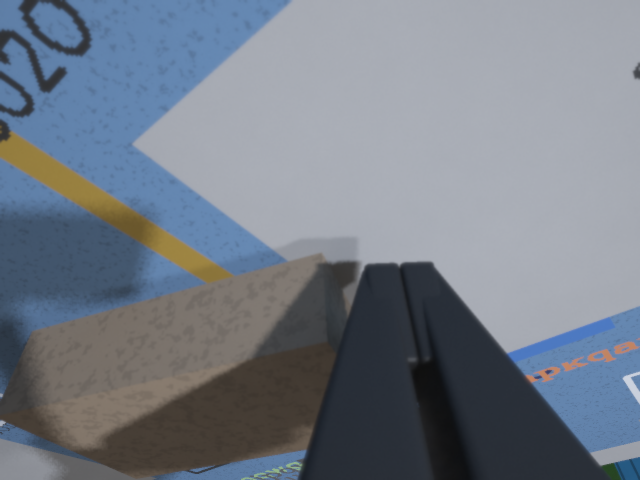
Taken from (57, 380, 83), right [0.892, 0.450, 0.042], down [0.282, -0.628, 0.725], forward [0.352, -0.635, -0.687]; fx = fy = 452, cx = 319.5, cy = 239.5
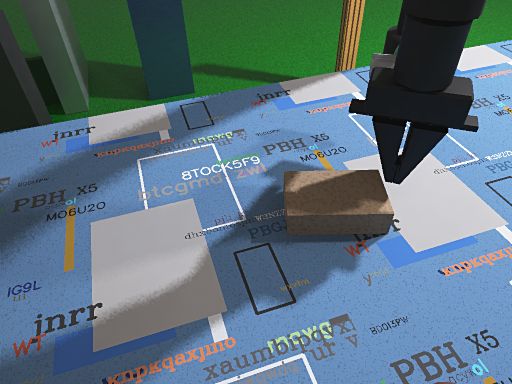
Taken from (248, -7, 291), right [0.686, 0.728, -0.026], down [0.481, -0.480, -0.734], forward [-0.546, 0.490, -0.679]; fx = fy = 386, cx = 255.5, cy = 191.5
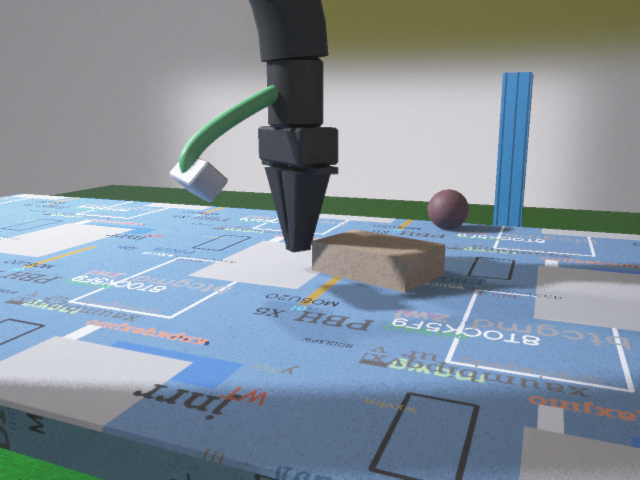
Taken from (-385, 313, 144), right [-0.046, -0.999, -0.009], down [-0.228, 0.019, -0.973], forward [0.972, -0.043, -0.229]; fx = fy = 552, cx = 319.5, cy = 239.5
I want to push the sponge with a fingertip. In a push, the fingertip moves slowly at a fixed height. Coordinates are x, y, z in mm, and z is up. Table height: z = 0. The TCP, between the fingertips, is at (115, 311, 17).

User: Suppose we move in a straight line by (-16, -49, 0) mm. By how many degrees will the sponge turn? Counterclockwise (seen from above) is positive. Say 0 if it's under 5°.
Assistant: 0

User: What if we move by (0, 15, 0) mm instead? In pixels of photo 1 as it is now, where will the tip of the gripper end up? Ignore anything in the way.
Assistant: (432, 248)

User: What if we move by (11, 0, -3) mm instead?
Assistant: (429, 289)

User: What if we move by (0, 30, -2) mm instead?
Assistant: (473, 197)

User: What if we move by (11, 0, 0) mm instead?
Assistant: (430, 297)
